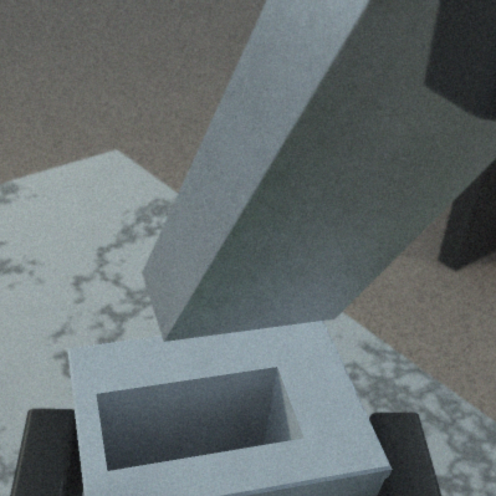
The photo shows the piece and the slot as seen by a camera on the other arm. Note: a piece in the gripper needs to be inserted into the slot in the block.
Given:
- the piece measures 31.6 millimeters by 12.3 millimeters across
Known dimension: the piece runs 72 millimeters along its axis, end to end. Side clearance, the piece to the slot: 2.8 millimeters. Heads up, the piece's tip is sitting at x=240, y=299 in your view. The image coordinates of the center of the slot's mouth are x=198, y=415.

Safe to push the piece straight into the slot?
Not yet. Swing the piece's rear end 18° left and 11° away from the camera, pivoting on its leading end. Turn it 9° clockwise, as seen from its rear end. Move the piece 6.0 mm left and 3.3 mm towards the camera. Then push it straight in.
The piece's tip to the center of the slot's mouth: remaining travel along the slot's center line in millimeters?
28.6 mm
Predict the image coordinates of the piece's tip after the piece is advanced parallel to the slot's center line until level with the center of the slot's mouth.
x=229, y=404
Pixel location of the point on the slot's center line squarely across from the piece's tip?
x=202, y=310
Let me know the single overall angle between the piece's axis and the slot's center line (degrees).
21
